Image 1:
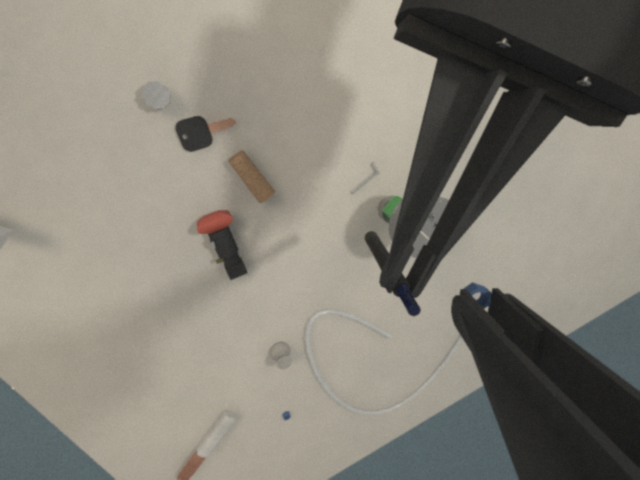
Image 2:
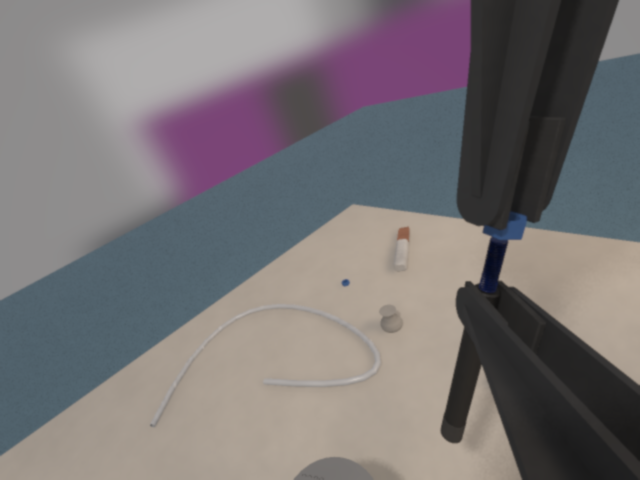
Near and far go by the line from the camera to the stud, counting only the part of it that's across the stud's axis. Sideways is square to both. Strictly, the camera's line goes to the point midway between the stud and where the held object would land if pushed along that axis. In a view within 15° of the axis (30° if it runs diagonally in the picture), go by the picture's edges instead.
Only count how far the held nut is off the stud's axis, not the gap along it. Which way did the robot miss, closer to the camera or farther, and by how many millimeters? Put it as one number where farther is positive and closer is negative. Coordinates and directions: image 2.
-23.2 mm

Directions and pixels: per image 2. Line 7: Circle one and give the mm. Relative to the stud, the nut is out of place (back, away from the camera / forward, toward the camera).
Forward, toward the camera, 23.2 mm
